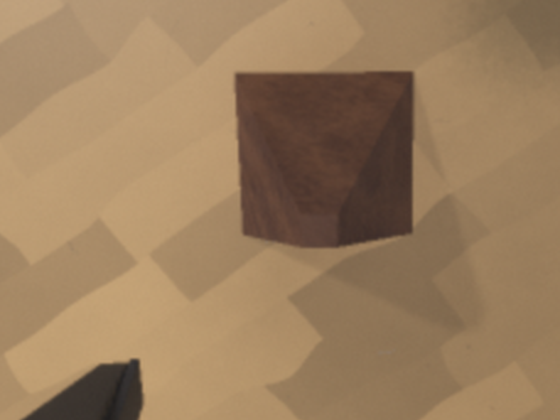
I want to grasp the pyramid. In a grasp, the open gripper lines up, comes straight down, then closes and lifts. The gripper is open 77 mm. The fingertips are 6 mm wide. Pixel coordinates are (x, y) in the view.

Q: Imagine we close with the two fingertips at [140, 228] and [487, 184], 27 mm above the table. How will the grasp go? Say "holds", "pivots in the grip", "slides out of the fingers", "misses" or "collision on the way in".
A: holds
